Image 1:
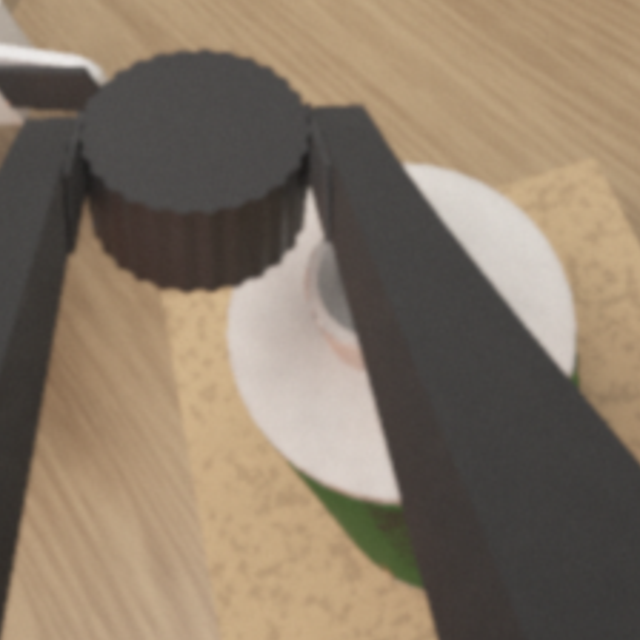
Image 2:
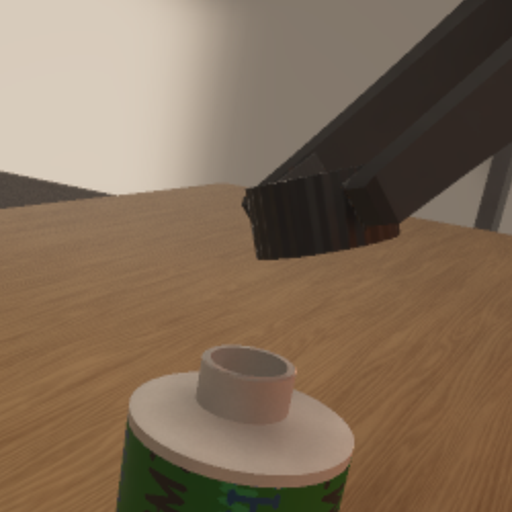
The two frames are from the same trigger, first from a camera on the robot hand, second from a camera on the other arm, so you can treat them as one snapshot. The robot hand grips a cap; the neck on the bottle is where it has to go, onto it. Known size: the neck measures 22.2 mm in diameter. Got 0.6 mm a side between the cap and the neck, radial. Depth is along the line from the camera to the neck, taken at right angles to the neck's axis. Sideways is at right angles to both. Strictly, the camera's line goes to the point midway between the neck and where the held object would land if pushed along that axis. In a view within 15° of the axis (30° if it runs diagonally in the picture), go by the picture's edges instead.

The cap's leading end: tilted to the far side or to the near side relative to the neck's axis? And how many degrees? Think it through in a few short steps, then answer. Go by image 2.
If it were straight, the cap would be seen about 80° from end-on
It's seen about 84° from end-on
Its top leans 84 - 80 = 4° to the far side, so its leading end points to the near side
Answer: near side, 4°

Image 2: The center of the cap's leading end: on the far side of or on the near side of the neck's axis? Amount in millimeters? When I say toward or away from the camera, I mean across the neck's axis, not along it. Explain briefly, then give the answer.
Image 2: leading end at (326, 246), neck at (249, 361)
Image 1: leading end at (198, 203), neck at (377, 277)
Let g be the gap along the axis, d the offset away from image 2's camera, and s the offset to the right in image 2
s ≈ 11.4 mm
In image 2 it looks 25.4 mm out along the axis: 0.94 g + 0.34 d - 0.01 s = 25.4
In image 1 it looks 16.0 mm out along the axis: 0.42 g - 0.68 d - 0.6 s = 16.0
Solving: g = 32.1 mm, d = -13.8 mm
Answer: near side, 13.8 mm

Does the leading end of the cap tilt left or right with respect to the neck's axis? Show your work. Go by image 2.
Leading end at (326, 246)
10 mm back along its center line: (318, 196)
If it were straight, that would be at (336, 196)
The difference has a component of 17.3 px left
At about 5.29 px/mm, that's 17.3 / 5.29 = 3.3 mm
Its top leans asin(3.3 / 10) = 19° that way, so its leading end points right
Answer: right
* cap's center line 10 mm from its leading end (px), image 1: (195, 148)
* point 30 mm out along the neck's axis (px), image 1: (339, 180)
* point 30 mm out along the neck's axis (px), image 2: (271, 236)
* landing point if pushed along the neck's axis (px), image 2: (296, 393)
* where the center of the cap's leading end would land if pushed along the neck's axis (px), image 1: (260, 302)

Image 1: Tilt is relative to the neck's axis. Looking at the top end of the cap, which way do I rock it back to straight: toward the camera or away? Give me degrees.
Toward the camera, 7°

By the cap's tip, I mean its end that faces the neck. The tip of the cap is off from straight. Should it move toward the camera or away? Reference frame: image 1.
away
